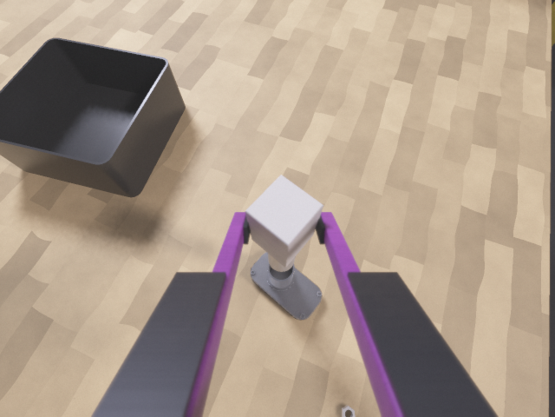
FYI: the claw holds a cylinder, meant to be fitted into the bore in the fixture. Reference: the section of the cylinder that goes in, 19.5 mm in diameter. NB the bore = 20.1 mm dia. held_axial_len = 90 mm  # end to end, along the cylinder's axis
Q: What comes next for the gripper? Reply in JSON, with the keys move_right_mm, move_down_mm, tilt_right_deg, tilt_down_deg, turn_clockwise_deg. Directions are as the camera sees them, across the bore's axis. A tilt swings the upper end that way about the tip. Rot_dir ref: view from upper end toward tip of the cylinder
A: {"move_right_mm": 0.1, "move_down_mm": 0.0, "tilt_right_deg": 0, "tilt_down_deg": 0, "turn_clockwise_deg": 0}
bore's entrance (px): (281, 267)
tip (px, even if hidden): (281, 259)
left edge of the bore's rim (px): (268, 267)
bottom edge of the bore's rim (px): (281, 279)
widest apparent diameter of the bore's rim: 24 px
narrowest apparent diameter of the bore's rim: 24 px
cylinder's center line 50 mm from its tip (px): (282, 236)
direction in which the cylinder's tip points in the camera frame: [0.00, 0.42, 0.91]
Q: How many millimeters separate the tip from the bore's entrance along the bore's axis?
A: Can't tell exactly when looking along the axis: roughly 7 to 32 mm. A look from the side would settle it.
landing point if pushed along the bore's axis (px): (281, 267)
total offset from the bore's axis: 0 mm
